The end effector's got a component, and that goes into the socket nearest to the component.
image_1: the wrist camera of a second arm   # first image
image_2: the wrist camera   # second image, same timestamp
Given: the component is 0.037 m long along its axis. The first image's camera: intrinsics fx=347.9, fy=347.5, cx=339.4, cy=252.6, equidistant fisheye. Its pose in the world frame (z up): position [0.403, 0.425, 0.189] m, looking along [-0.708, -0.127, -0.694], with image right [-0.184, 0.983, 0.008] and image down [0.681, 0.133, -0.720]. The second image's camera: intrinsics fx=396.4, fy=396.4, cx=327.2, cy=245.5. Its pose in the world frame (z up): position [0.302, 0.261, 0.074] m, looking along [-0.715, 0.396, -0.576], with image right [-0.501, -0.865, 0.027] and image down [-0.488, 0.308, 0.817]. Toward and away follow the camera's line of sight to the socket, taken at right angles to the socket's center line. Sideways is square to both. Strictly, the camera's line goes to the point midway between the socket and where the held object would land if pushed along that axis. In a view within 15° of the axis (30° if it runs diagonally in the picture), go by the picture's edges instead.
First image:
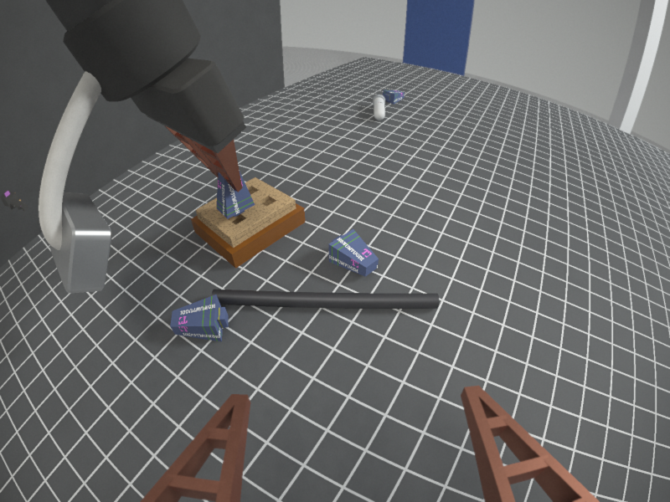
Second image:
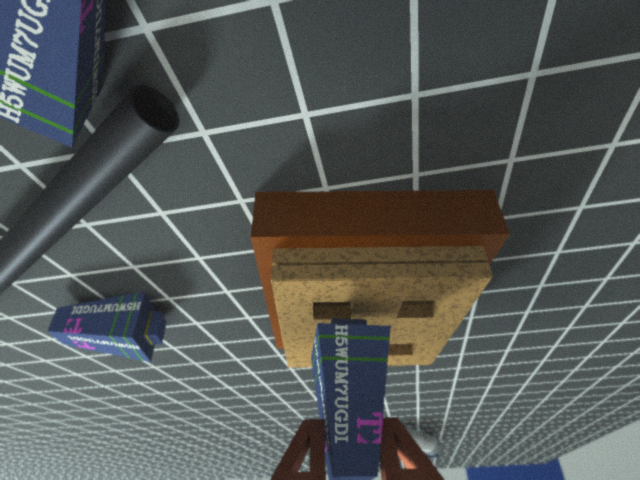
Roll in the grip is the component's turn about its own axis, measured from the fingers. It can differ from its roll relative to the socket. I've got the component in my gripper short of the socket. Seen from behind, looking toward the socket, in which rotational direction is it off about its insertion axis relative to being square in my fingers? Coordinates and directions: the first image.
Clockwise
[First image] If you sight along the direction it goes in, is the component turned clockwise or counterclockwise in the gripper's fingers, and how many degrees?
Clockwise, 5 degrees
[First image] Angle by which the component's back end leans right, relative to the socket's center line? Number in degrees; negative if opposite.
1
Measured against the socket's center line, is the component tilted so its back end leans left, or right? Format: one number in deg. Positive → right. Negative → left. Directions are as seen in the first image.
1
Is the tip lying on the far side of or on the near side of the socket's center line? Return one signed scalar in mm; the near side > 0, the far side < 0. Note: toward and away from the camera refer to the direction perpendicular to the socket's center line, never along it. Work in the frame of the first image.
-5
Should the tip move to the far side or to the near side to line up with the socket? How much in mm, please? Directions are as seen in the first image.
5 mm to the near side
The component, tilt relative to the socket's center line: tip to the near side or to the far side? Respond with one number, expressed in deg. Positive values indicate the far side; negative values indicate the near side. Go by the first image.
1
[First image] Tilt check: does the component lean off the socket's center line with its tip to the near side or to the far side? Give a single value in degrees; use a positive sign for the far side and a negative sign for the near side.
1
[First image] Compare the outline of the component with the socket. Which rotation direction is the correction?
Counterclockwise
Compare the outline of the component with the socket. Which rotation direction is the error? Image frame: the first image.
Clockwise
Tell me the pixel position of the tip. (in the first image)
[236, 211]
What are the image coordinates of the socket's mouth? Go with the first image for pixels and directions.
[237, 218]
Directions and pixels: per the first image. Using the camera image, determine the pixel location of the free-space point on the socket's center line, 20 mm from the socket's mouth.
[232, 197]
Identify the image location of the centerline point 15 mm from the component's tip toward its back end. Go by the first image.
[233, 196]
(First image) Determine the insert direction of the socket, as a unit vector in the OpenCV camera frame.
[-0.01, 0.72, 0.69]
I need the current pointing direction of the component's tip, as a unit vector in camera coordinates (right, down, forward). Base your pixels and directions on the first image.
[-0.03, 0.71, 0.70]
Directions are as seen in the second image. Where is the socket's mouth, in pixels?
[332, 311]
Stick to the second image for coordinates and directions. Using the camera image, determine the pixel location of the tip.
[346, 325]
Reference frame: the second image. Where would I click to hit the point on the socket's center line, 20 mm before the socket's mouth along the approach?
[335, 383]
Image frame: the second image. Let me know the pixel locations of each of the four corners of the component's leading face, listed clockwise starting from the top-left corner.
[332, 318], [365, 319], [360, 332], [328, 331]
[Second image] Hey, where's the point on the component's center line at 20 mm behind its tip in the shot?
[349, 399]
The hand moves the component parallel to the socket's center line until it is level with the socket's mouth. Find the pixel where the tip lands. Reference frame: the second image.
[346, 315]
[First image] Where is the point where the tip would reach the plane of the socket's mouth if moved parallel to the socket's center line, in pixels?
[237, 215]
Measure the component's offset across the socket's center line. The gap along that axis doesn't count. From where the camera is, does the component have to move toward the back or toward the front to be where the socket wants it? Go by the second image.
front
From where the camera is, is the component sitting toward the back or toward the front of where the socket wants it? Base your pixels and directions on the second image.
back
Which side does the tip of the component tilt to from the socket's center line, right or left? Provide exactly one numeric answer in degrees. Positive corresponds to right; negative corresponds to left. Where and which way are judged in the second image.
1
